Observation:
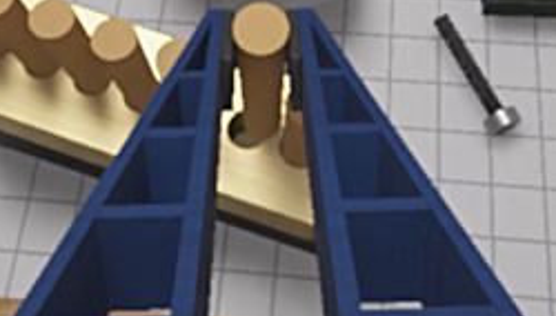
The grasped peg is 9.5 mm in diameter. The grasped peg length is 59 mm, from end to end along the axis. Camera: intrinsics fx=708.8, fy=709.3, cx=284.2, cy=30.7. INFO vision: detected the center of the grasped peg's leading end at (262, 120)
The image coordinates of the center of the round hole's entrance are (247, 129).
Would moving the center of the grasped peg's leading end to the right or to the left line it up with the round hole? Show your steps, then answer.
Tip at (262, 120), round hole at (247, 129)
Gap along the axis ≈ 3.0 mm
Pushed straight in, it lands at (262, 124)
Its miss has a component of 15.4 px to the right
Scale that way ≈ 3.99 px/mm
Offset = 15.4 / 3.99 = 3.9 mm
Final answer: Left
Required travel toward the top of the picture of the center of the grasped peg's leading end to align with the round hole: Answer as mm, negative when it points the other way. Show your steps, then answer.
Tip at (262, 120), round hole at (247, 129)
Gap along the axis ≈ 3.0 mm
Pushed straight in, it lands at (262, 124)
Its miss has a component of 5.1 px toward the top of the picture
Scale that way ≈ 3.89 px/mm
Offset = 5.1 / 3.89 = 1.3 mm
Final answer: -1.3
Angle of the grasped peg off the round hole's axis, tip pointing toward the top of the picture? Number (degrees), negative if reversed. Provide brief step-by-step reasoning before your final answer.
Tip at (262, 120)
50 mm back along its center line: (261, 47)
If it were straight, that would be at (261, 47)
The difference has a component of 0.0 px toward the bottom of the picture
At about 5.13 px/mm, that's 0.0 / 5.13 = 0.0 mm
Its tail end leans asin(0.0 / 50) = 0° that way
Final answer: 0
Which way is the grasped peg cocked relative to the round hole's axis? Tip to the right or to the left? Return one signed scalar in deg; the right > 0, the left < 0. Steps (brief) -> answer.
Tip at (262, 120)
50 mm back along its center line: (261, 47)
If it were straight, that would be at (261, 47)
The difference has a component of 0.0 px to the right
At about 5.49 px/mm, that's 0.0 / 5.49 = 0.0 mm
Its tail end leans asin(0.0 / 50) = 0° that way
Final answer: 0
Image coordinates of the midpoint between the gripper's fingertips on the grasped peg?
(261, 34)
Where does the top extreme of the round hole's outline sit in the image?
(247, 109)
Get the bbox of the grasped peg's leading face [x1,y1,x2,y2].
[243, 102, 281, 139]
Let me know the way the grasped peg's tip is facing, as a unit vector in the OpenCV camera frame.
[-0.02, 0.38, 0.92]
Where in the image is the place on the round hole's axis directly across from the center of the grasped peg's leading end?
(246, 125)
